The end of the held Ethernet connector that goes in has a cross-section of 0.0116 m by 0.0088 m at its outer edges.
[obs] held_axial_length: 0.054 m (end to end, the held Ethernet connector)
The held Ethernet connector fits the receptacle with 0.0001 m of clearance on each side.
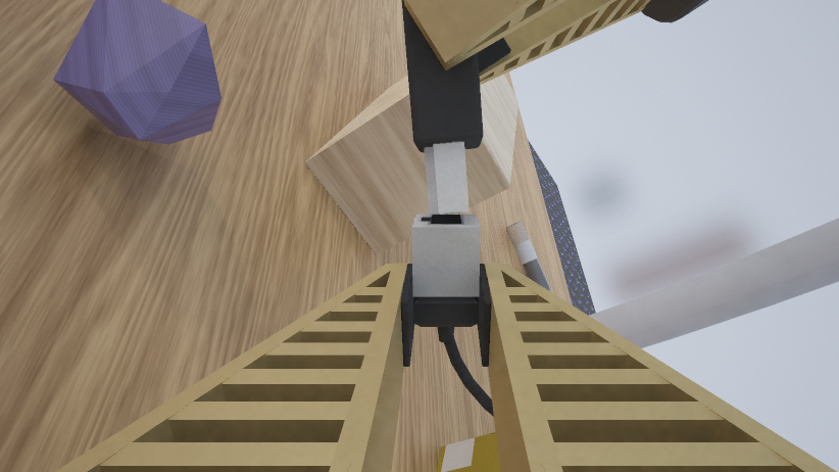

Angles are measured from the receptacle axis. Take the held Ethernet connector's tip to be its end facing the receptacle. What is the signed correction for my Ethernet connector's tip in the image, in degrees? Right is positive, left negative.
-5°
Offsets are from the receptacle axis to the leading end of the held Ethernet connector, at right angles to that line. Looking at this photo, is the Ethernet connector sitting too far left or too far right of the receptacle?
It's sitting too far right.
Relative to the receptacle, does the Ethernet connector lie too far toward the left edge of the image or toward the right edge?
It lies too far toward the right edge.
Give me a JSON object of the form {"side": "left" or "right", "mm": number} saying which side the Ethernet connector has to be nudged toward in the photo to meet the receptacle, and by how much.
{"side": "left", "mm": 1.8}
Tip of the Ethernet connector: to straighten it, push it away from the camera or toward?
Away
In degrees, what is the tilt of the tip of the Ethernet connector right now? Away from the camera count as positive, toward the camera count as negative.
-10°
